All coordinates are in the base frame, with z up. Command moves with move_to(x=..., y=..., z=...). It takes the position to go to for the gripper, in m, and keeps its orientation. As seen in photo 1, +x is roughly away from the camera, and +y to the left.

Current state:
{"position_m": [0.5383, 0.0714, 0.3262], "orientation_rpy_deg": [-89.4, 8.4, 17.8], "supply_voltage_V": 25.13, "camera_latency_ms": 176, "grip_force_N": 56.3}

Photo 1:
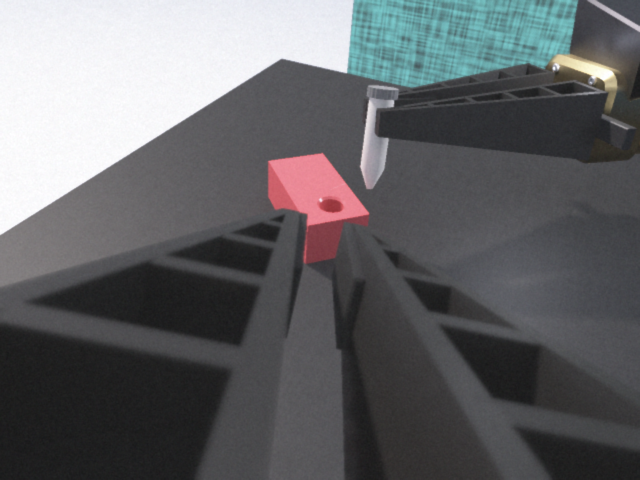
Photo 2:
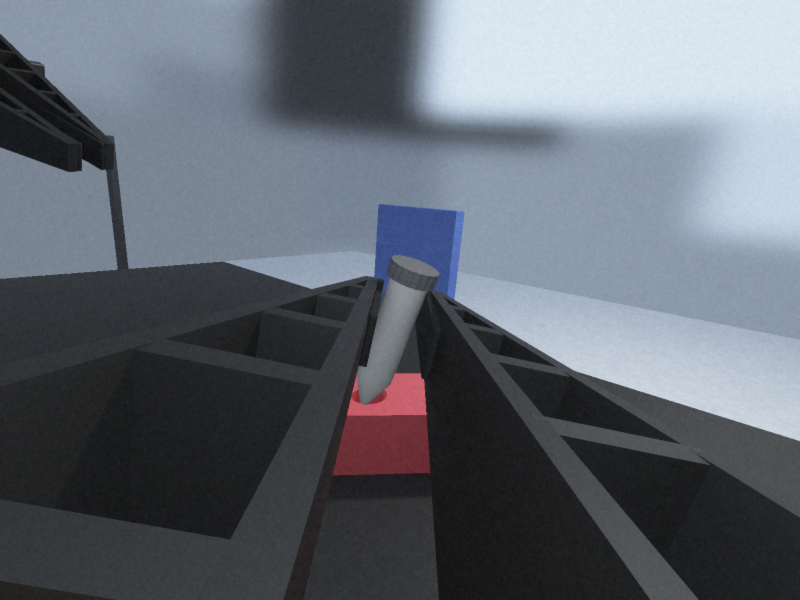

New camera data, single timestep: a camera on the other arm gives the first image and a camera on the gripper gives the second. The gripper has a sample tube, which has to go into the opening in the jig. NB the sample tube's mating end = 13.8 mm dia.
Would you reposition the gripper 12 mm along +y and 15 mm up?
move_to(x=0.5383, y=0.0834, z=0.3412)

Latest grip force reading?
56.3 N

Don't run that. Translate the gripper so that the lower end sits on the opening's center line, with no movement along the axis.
move_to(x=0.5314, y=0.0930, z=0.3262)
